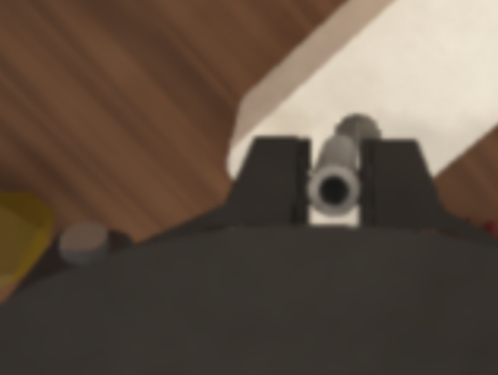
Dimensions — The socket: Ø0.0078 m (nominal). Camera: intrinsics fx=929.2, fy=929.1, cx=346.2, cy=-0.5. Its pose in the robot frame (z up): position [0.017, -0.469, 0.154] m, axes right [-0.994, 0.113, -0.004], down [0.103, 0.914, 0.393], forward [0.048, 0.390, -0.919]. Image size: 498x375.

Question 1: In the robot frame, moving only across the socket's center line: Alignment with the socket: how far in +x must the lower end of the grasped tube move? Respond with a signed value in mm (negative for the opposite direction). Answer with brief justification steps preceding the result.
Move right ≈ 3.0 mm, along [-0.99, 0.12, 0.00]
Move away from the camera ≈ 0.0 mm, along [0.12, 0.99, 0.00]
x: 3.0 × -0.99 + 0.0 × 0.12 = -3.0 mm
=> -3.0

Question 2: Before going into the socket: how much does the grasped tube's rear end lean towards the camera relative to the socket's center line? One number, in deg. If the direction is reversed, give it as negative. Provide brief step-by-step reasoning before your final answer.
Leading end at (338, 153)
30 mm back along its center line: (336, 173)
If it were straight, that would be at (335, 274)
The difference has a component of 86.0 px towards the camera
At about 6.21 px/mm, that's 86.0 / 6.21 = 13.8 mm
Its rear end leans asin(13.8 / 30) = 27° that way, so its leading end points away from the camera
=> 27

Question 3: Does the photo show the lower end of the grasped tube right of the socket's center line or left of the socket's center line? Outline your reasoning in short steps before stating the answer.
Leading end at (338, 153), socket at (356, 134)
Gap along the axis ≈ 5.7 mm
Pushed straight in, it lands at (338, 134)
Its miss has a component of 18.0 px left
Scale that way ≈ 5.91 px/mm
Offset = 18.0 / 5.91 = 3.0 mm
=> left

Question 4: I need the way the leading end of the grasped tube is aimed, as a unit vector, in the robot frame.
[0.05, 0.46, -0.89]

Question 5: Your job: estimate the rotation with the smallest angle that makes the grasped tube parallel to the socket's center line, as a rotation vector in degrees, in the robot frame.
[-27, 3, 0]

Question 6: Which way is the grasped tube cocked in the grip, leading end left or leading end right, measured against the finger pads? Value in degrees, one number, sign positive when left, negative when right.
-1

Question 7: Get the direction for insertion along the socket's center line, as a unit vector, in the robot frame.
[0.00, 0.00, -1.00]

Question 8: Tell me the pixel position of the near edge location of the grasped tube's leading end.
(338, 134)

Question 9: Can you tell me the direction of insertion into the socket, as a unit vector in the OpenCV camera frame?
[0.00, -0.39, 0.92]

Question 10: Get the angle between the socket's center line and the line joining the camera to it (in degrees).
31 deg

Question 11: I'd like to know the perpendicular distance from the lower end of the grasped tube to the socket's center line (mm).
3.0 mm
